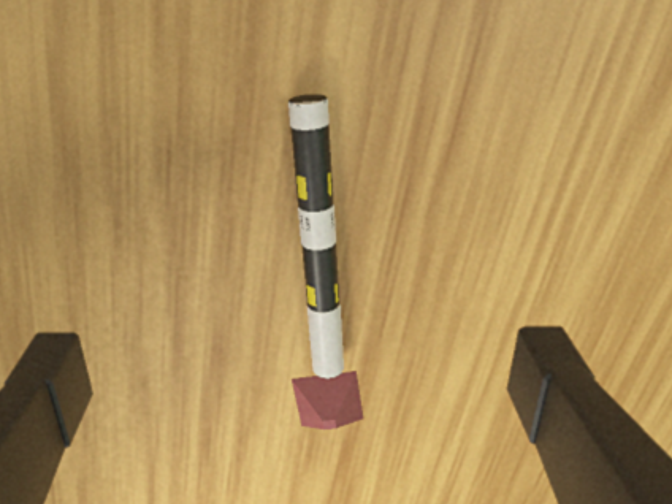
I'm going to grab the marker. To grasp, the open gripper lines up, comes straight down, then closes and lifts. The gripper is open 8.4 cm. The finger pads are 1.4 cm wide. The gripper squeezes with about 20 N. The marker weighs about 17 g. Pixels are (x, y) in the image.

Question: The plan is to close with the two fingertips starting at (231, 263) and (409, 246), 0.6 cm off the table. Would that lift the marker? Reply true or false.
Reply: true
